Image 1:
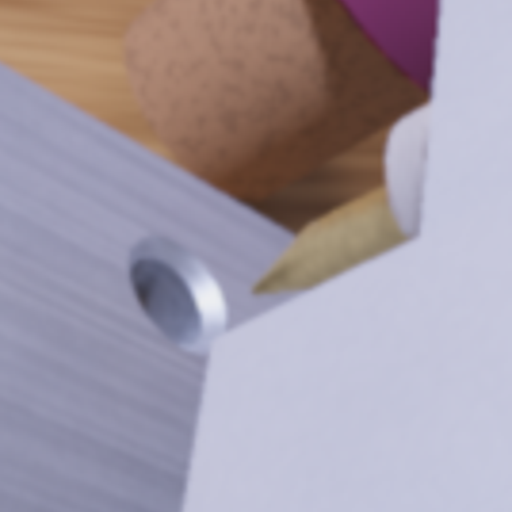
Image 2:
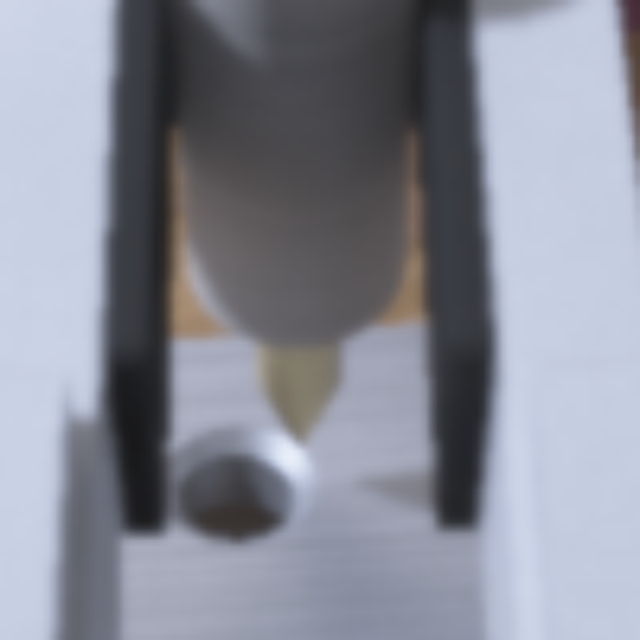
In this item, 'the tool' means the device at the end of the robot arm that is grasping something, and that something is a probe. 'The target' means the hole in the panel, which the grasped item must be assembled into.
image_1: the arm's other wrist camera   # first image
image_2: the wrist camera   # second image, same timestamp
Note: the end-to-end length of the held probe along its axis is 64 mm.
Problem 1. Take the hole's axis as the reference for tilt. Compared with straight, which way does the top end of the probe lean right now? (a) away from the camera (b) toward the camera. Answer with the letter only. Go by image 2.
b
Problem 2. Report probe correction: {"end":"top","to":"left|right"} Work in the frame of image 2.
{"end":"top","to":"right"}
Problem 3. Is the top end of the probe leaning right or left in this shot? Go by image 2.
Left.
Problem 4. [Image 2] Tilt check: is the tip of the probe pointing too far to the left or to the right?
right
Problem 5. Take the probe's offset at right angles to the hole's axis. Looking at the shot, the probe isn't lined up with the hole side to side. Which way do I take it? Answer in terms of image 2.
Left
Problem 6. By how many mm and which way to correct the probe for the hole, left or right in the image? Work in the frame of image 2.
4 mm left
